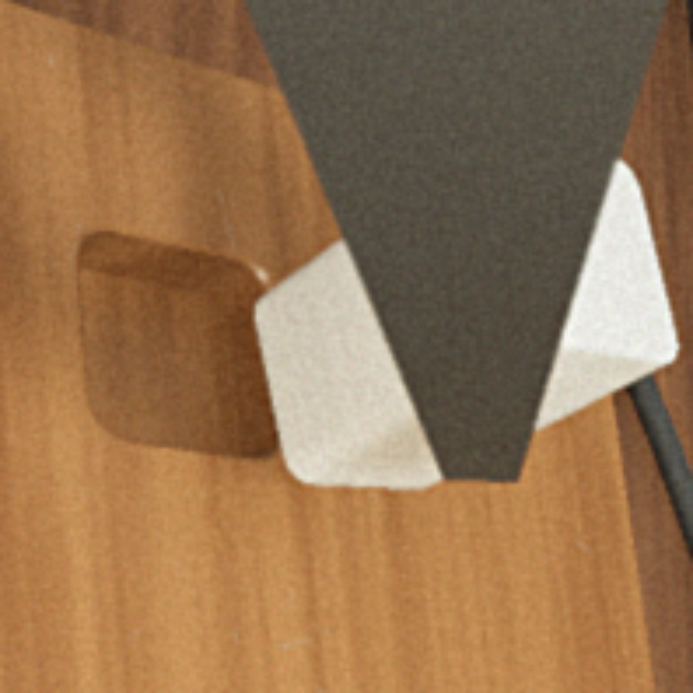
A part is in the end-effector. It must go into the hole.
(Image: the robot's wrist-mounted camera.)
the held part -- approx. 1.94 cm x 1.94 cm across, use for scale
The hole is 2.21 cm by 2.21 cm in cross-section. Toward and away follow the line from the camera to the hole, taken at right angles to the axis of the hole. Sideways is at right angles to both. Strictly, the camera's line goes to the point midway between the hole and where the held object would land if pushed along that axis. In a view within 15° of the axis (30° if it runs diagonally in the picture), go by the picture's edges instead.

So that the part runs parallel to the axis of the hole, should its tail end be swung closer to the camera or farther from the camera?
Closer
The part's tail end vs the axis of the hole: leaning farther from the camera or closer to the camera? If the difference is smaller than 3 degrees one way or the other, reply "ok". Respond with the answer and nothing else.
Farther
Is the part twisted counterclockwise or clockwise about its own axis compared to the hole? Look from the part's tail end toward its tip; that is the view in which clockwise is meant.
Counterclockwise
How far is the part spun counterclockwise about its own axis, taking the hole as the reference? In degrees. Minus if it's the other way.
6
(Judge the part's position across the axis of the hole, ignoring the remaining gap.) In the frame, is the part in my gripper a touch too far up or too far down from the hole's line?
down
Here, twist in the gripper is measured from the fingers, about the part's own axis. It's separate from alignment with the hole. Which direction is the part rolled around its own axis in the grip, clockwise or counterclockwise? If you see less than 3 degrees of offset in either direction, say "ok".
Counterclockwise
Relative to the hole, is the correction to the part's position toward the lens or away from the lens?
Toward the lens
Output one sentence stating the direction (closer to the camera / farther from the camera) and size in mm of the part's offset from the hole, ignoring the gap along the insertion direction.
The part is 4.4 mm farther from the camera.
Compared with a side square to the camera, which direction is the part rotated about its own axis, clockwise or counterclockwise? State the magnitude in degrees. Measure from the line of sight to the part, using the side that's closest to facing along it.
27 degrees clockwise
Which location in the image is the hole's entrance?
[187, 344]
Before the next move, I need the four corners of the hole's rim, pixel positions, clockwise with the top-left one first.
[76, 219], [269, 265], [289, 460], [94, 433]
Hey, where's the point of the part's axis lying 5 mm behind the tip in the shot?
[378, 375]
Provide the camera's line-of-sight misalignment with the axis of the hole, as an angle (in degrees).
38
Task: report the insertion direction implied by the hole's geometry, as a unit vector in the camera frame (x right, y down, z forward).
[-0.64, 0.20, 0.74]
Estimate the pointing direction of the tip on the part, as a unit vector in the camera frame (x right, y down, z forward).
[-0.68, 0.24, 0.69]
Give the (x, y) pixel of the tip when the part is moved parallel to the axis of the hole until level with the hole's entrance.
[288, 431]
